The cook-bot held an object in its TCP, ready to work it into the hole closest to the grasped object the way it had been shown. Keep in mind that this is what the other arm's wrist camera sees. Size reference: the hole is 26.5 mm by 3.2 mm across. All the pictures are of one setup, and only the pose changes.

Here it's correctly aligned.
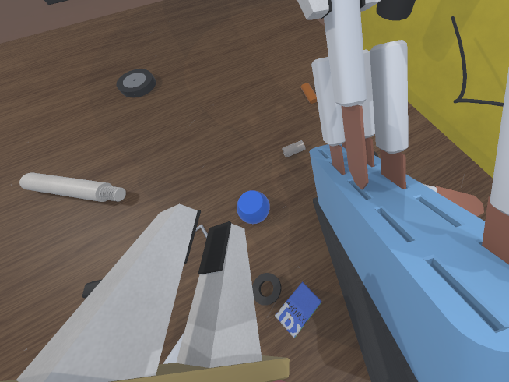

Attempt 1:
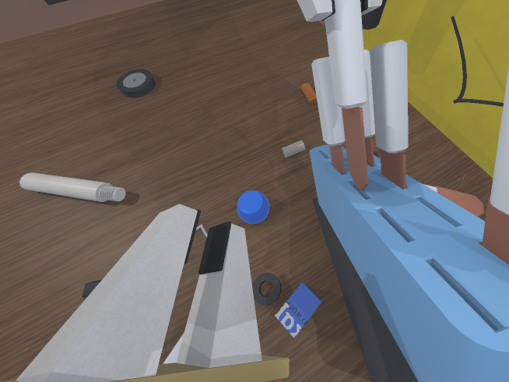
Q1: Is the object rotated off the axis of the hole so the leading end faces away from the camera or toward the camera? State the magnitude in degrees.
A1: 0°
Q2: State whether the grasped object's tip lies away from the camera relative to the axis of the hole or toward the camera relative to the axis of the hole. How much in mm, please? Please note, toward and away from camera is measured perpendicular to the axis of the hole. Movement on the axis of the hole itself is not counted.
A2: 1 mm away
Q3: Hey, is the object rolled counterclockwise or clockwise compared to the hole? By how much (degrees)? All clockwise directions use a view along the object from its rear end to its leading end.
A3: 0°
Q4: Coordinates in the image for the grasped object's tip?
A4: (358,187)

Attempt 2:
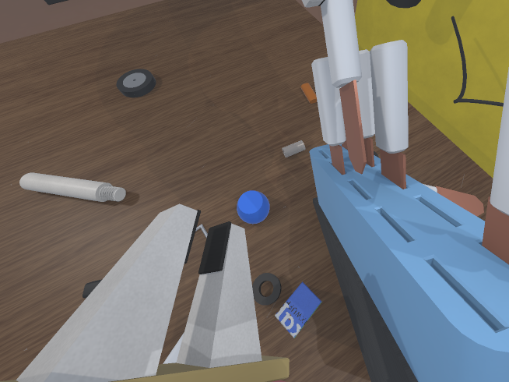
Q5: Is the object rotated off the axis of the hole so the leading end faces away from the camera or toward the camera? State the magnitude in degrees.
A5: 12° toward
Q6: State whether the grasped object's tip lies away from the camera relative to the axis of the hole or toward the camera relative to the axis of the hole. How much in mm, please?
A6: 2 mm toward
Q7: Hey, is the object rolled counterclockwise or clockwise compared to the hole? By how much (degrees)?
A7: 3° clockwise
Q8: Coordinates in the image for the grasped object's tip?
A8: (358,172)
